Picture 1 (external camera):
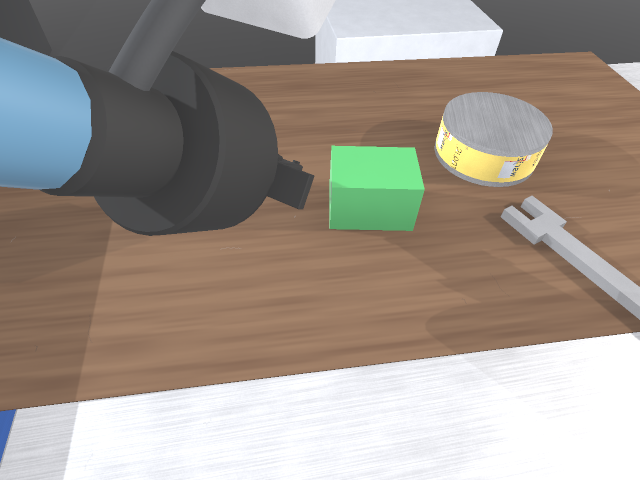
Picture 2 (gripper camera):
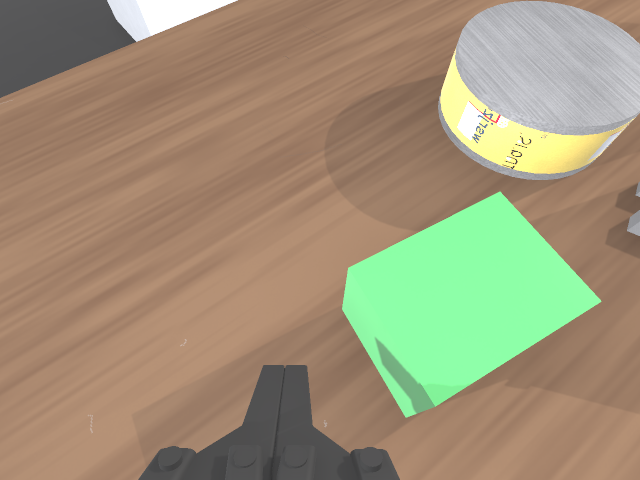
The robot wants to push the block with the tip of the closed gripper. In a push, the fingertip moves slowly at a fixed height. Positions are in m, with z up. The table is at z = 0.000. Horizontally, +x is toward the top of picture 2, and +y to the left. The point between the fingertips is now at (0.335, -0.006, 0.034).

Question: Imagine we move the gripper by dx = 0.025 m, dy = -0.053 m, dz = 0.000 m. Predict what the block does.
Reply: It slides along with almost no turn.

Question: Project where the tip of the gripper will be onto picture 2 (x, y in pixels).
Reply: (457, 298)

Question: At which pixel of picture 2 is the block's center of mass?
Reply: (452, 305)

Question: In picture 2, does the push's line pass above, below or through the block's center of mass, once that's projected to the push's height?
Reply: Through it

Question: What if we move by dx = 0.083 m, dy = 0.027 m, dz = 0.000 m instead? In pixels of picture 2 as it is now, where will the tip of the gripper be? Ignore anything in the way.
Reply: (223, 154)
